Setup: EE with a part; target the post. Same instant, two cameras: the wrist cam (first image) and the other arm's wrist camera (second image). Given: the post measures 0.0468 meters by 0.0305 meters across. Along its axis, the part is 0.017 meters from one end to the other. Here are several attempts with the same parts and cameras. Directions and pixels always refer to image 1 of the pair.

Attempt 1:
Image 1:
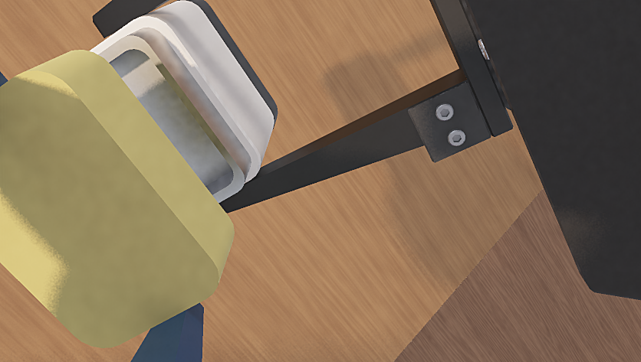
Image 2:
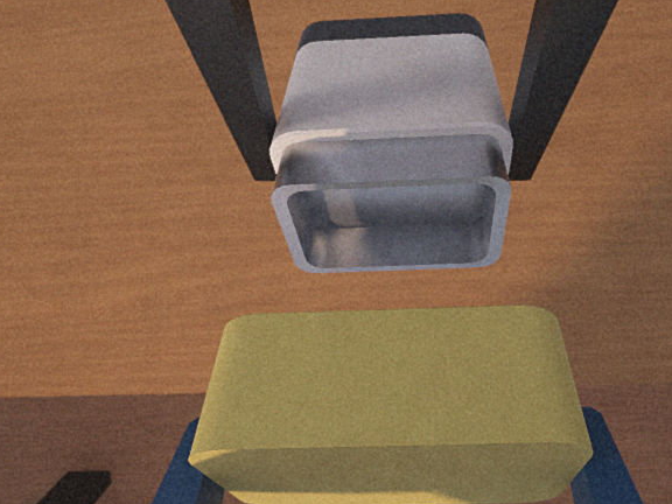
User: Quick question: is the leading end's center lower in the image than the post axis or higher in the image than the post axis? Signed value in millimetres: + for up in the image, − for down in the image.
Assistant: 0
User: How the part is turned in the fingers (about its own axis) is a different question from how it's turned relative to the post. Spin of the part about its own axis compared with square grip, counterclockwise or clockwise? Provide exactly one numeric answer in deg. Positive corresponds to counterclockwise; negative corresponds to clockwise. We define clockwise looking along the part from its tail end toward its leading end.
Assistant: 0.0
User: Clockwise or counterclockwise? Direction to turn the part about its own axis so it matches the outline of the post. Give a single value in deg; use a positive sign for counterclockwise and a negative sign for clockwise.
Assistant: 0.0
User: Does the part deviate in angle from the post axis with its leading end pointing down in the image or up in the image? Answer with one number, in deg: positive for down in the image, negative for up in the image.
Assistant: 0.0
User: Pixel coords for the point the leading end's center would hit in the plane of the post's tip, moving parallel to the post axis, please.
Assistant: (149, 140)
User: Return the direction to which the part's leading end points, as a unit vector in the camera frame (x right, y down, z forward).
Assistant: [0.02, -0.42, 0.91]

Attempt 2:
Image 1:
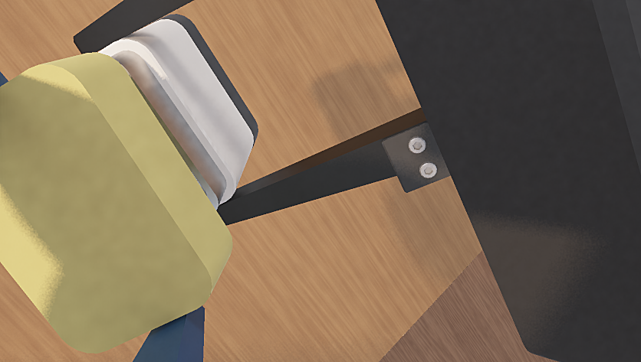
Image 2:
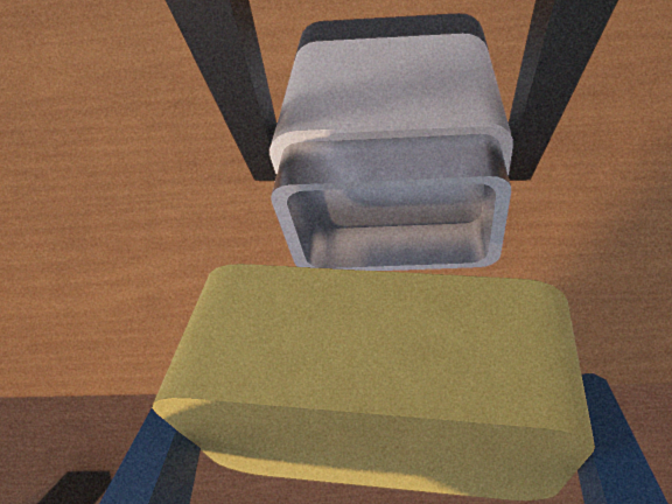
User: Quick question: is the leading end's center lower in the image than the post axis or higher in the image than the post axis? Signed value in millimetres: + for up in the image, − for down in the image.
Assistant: 5
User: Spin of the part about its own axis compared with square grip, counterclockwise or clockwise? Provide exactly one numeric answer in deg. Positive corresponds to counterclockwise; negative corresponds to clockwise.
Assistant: -2.9
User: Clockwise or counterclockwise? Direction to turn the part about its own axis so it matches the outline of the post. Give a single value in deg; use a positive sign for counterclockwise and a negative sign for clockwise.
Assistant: 0.4
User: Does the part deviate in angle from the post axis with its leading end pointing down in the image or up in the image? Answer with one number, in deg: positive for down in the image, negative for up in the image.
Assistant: 4.8
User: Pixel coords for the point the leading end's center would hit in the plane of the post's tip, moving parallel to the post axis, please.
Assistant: (151, 145)
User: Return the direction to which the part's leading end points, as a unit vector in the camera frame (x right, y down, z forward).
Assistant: [0.07, -0.34, 0.94]
